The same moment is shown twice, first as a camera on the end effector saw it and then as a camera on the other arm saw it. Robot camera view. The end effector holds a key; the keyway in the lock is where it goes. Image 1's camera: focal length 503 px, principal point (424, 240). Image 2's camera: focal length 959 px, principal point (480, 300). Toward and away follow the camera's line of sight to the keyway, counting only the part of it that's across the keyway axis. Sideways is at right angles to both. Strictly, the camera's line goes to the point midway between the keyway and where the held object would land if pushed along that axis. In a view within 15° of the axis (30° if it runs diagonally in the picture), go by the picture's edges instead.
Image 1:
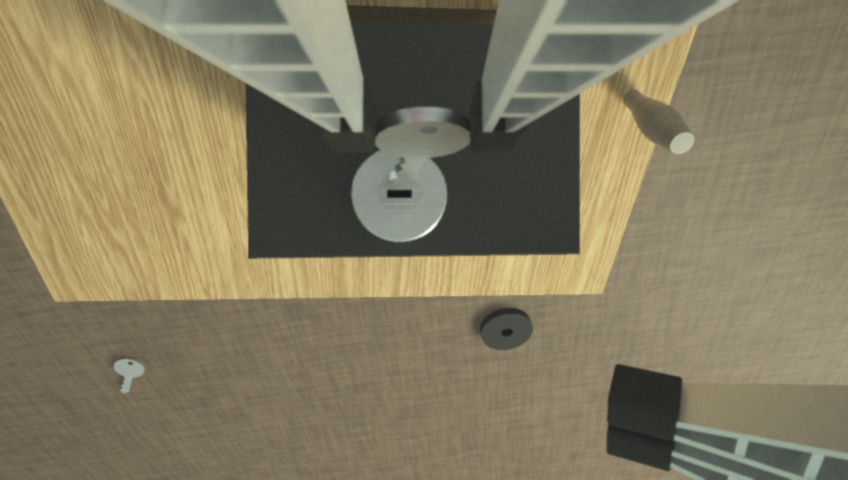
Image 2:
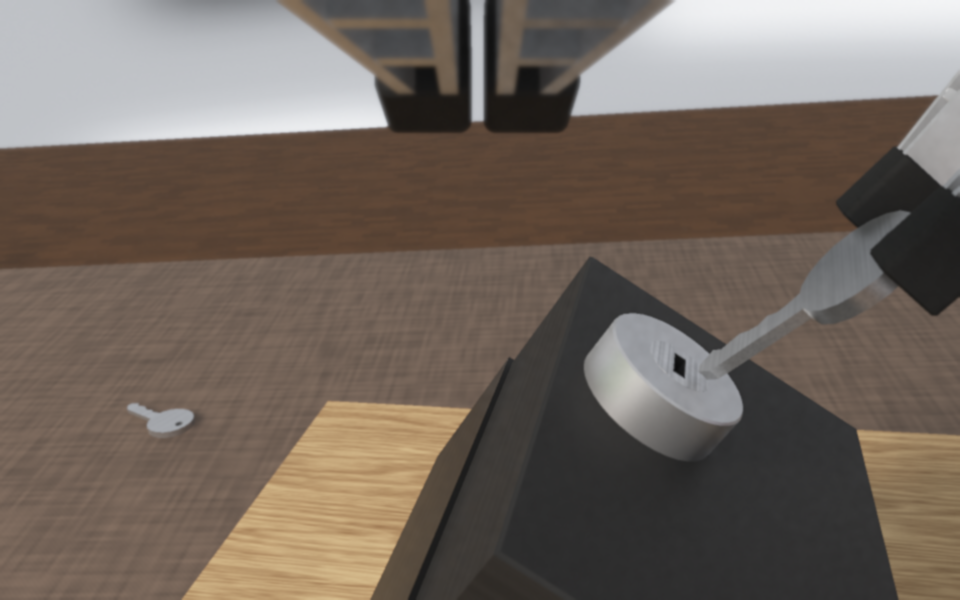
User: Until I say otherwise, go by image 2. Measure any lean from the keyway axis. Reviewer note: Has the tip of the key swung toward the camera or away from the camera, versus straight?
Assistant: The tip has swung 3° away from the camera.

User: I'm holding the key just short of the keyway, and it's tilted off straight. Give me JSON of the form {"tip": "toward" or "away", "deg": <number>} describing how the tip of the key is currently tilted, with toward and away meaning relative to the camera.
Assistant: {"tip": "away", "deg": 3}

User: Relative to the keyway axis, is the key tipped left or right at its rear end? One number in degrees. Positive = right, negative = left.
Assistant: 14

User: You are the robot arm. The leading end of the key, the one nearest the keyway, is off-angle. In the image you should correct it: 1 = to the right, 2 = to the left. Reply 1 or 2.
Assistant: 1

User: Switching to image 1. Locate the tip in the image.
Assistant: (399, 179)

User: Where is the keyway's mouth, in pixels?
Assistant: (399, 193)

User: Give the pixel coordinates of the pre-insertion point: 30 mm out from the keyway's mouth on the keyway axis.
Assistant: (404, 185)

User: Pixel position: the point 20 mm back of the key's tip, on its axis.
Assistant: (411, 156)

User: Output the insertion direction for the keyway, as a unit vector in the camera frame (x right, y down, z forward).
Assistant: [-0.09, -0.03, 1.00]

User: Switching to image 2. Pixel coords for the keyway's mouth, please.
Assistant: (679, 365)

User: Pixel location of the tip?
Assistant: (703, 372)

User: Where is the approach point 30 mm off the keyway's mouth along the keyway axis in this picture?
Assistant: (784, 241)

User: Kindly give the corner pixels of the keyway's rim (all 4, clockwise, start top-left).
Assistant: (674, 352), (685, 360), (684, 379), (672, 371)

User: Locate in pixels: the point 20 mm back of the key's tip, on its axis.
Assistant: (791, 313)

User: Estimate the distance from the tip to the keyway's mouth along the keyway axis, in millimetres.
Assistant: 1

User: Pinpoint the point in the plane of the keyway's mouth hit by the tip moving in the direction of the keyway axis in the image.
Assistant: (698, 377)

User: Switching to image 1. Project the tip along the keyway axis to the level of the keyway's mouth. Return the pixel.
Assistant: (399, 179)

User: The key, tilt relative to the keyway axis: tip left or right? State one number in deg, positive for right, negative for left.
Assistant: -7

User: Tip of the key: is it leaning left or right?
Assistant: Left.
